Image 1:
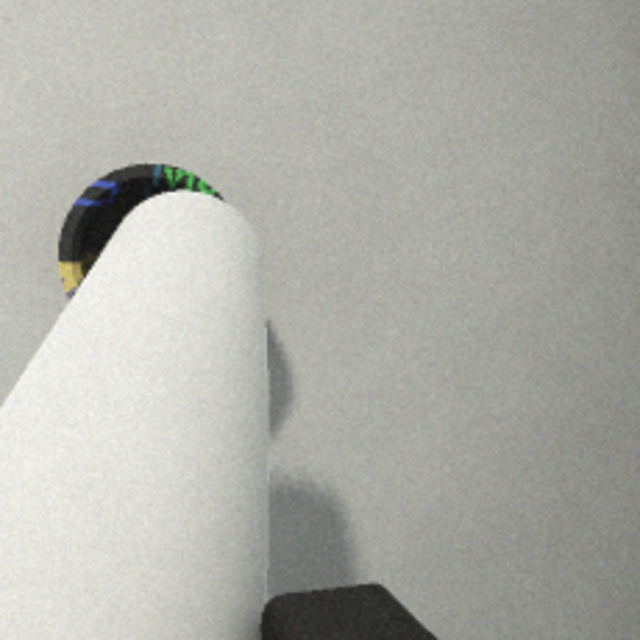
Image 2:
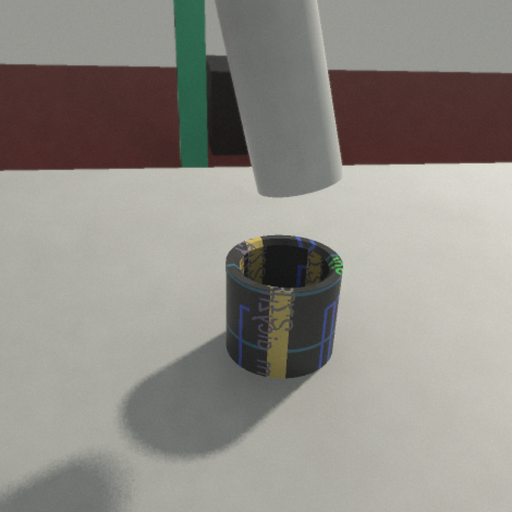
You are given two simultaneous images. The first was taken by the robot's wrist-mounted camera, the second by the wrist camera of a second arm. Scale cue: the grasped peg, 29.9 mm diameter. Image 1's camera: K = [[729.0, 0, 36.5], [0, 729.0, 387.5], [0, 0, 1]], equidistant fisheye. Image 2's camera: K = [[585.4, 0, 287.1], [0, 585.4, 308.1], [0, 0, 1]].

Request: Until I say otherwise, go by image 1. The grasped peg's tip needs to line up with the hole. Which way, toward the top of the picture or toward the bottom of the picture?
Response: Down

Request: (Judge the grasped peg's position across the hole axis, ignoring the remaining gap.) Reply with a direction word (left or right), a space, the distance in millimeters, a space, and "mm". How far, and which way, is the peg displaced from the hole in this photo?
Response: right 4 mm

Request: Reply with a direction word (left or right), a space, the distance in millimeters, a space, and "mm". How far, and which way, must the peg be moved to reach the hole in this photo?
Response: left 4 mm

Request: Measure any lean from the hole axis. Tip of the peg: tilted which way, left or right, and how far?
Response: 11° to the right

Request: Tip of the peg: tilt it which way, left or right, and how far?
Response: 11° to the left

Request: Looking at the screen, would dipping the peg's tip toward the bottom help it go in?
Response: Yes

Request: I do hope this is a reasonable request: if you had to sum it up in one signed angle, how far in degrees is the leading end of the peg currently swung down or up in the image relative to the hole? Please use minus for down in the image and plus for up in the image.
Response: +11°
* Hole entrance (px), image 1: [151, 256]
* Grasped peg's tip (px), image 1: [185, 266]
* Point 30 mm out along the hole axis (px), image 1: [161, 273]
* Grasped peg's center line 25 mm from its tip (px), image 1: [173, 314]
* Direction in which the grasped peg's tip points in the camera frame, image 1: [0.27, -0.45, 0.85]
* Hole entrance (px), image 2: [284, 261]
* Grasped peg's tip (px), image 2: [300, 182]
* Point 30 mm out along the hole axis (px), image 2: [289, 186]
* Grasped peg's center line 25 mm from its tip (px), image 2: [285, 107]
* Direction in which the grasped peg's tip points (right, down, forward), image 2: [0.19, 0.87, 0.46]
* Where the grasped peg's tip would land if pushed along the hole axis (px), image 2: [294, 266]
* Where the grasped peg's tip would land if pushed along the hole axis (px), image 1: [170, 249]
